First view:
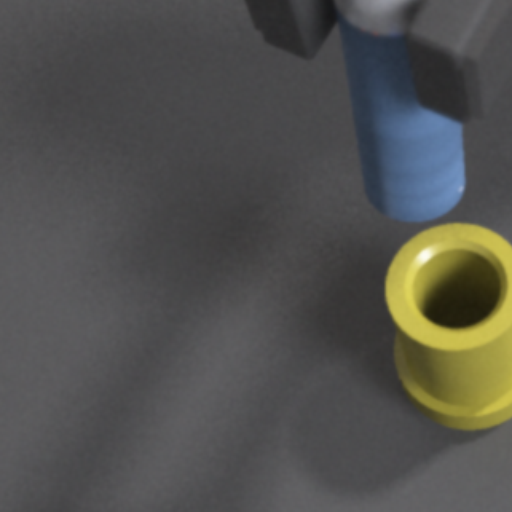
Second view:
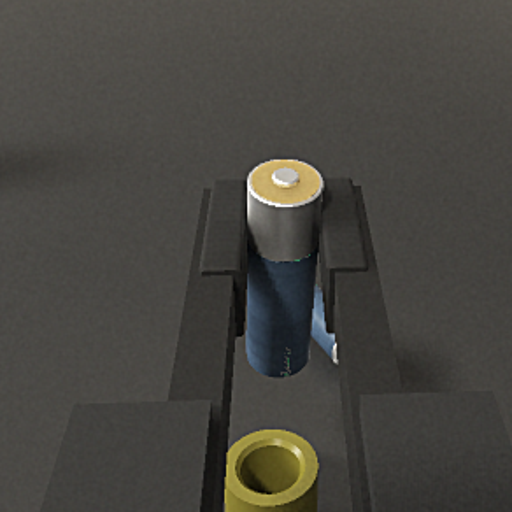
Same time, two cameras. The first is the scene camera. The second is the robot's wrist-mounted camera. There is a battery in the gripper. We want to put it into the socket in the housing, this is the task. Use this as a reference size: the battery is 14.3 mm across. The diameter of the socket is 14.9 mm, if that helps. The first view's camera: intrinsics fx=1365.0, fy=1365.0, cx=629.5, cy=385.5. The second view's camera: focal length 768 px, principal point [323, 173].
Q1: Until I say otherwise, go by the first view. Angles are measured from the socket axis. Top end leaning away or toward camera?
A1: away
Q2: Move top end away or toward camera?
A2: toward
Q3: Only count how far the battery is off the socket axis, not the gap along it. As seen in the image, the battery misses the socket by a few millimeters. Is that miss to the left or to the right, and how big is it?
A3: To the left, 3.0 mm
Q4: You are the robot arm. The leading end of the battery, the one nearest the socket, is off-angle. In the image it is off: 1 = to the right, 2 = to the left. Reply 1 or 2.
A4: 2
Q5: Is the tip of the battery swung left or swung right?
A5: It's swung left.
